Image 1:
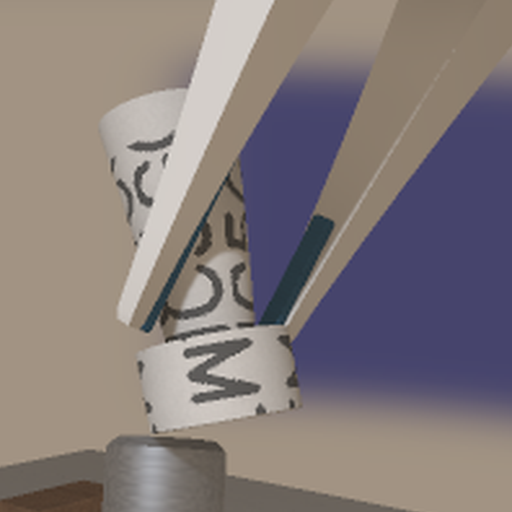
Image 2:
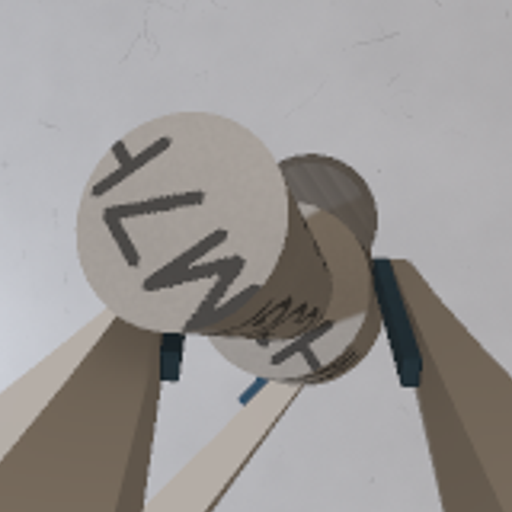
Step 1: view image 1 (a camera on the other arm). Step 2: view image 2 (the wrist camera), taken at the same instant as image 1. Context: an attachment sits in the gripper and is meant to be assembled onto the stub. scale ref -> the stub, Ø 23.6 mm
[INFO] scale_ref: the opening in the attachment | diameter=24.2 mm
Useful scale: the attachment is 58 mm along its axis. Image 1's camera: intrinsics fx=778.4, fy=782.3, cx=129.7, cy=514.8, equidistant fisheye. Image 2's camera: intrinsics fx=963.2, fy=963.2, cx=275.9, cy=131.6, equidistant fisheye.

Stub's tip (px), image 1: [167, 439]
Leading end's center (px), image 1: [226, 420]
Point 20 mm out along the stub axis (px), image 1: [172, 338]
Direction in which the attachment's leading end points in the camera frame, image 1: [0.18, 0.98, 0.11]
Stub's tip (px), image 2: [310, 217]
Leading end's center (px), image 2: [304, 304]
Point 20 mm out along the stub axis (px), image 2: [307, 201]
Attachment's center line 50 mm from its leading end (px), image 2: [203, 236]
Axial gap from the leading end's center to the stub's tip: 3.5 mm
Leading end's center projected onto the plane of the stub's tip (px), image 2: [305, 305]
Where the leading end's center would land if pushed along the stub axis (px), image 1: [225, 440]

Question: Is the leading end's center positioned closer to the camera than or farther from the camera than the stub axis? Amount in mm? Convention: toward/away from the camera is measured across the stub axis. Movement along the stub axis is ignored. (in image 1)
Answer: Closer, 10.6 mm

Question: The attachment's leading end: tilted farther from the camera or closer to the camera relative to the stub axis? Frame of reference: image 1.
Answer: Farther

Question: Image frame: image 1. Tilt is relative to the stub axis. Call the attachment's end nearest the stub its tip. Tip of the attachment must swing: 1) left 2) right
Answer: 1

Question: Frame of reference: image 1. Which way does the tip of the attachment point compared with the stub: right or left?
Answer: Right

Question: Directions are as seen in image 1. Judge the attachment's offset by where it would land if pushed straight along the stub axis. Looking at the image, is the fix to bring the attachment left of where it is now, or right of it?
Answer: The fix is to bring it left.

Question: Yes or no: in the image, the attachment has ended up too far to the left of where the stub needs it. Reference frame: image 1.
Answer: No

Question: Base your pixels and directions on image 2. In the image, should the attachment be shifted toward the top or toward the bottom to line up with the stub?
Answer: Toward the top

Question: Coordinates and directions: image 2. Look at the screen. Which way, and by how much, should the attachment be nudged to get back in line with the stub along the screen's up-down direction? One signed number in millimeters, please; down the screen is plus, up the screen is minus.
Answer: -15.2 mm
